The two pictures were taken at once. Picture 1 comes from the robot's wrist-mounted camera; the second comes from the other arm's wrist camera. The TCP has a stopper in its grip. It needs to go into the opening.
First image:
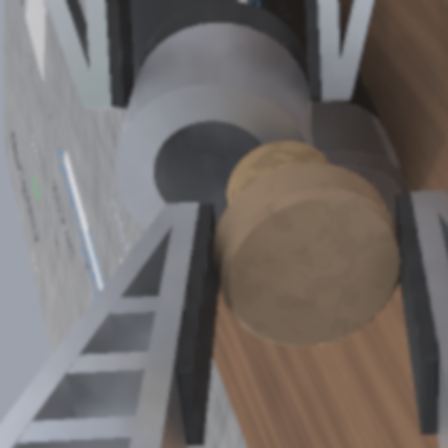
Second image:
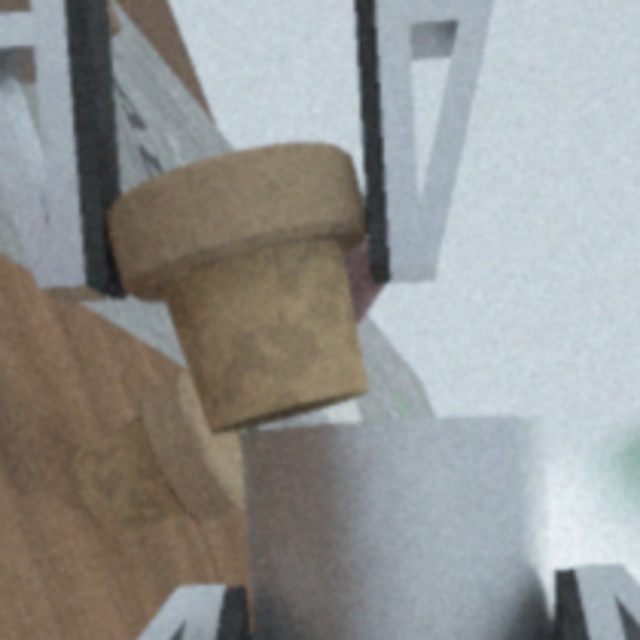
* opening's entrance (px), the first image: (214, 174)
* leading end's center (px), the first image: (281, 189)
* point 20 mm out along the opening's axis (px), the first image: (205, 243)
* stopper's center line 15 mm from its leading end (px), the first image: (301, 238)
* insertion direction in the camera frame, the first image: [-0.03, -0.52, 0.85]
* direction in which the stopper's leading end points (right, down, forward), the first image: [-0.23, -0.50, 0.84]
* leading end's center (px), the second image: (290, 412)
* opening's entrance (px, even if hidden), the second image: (391, 427)
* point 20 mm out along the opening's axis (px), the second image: (381, 232)
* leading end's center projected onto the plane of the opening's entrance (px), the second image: (291, 433)
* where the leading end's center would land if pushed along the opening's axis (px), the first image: (281, 182)
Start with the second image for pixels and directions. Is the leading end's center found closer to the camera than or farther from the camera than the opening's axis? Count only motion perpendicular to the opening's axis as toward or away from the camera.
farther
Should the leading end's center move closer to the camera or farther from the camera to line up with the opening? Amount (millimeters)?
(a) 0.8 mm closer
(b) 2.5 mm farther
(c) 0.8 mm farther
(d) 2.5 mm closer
d
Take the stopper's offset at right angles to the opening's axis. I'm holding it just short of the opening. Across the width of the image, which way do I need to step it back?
To the right.
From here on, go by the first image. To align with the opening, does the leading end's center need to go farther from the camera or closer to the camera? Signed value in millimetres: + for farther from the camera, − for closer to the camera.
-0.5
